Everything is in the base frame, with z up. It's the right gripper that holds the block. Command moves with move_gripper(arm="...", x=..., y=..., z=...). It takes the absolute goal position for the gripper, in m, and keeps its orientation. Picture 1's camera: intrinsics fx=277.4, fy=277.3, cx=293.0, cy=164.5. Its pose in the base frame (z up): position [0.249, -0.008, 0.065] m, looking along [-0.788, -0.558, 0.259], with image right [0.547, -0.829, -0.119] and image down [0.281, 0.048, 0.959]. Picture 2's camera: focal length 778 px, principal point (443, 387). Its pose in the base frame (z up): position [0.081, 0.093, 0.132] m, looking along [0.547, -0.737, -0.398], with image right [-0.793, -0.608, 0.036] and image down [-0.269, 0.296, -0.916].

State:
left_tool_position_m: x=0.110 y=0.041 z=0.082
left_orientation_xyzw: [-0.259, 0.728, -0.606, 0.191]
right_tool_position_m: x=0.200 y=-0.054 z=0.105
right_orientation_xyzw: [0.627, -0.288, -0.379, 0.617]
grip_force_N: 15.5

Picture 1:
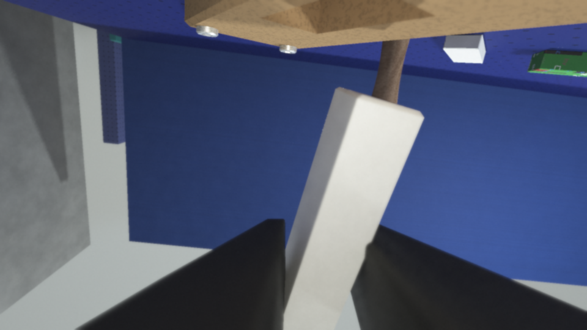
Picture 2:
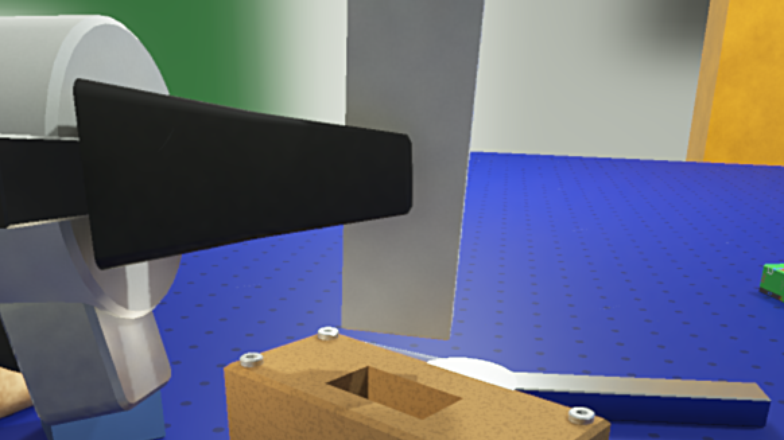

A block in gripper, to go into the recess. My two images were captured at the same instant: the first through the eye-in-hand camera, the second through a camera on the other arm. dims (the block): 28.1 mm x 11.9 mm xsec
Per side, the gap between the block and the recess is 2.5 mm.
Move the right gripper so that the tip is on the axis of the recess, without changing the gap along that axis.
move_gripper(arm="right", x=0.194, y=-0.046, z=0.105)
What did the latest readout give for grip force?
15.5 N
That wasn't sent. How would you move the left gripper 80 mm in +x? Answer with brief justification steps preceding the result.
Now at x=0.110 y=0.041 z=0.082
Move by x=0.080 y=0.000 z=0.000
x: 0.110 + 0.080 = 0.190
y: 0.041 + 0.000 = 0.041
z: 0.082 + 0.000 = 0.082
Final answer: move_gripper(arm="left", x=0.190, y=0.041, z=0.082)
